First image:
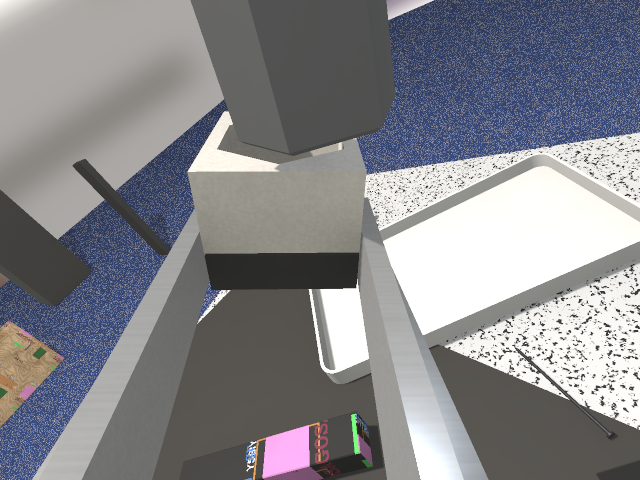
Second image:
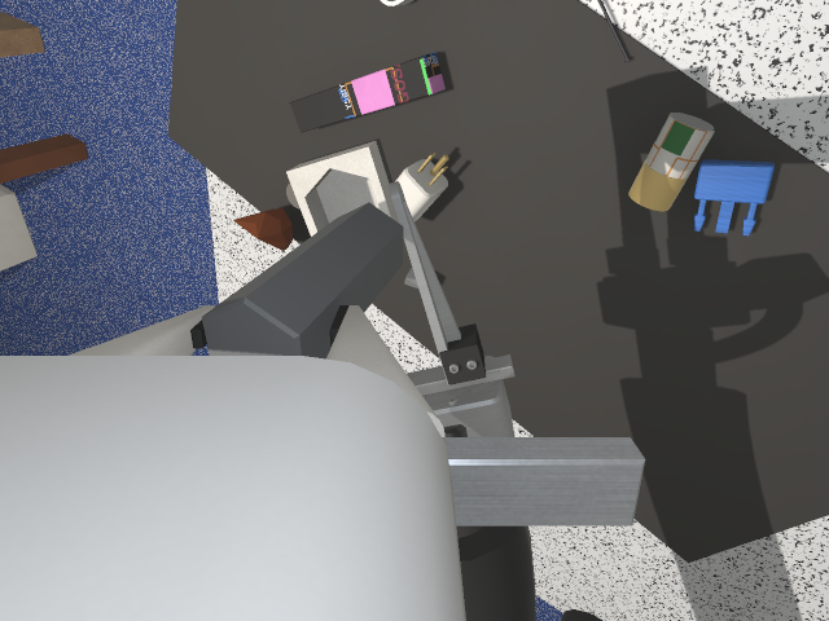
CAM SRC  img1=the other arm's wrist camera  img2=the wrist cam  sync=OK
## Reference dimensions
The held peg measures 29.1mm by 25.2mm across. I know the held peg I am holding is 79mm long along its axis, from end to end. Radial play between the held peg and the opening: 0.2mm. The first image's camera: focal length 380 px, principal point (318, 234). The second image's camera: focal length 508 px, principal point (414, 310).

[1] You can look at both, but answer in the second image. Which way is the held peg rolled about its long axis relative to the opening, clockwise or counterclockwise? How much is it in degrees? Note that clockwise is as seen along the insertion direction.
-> Clockwise, 19°

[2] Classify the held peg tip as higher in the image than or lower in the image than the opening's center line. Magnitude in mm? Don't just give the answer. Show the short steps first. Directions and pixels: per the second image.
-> Tip at (370, 240), opening at (343, 207)
Gap along the axis ≈ 7.1 mm
Pushed straight in, it lands at (373, 235)
Its miss has a component of 27.2 px down in the image
Scale that way ≈ 2.63 px/mm
Offset = 27.2 / 2.63 = 10.3 mm
So: Lower, 10.3 mm

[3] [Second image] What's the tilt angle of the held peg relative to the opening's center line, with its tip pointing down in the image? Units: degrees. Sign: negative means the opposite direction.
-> -3
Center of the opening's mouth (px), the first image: (282, 136)
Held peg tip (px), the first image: (319, 123)
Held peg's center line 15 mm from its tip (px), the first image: (299, 30)
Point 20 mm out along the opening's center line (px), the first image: (277, 32)
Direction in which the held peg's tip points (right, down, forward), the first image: [0.21, 0.81, 0.55]
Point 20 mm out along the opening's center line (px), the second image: (331, 221)
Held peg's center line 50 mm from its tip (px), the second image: (307, 300)
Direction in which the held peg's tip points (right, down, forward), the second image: [0.28, -0.45, 0.85]
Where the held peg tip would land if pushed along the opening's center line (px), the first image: (318, 160)
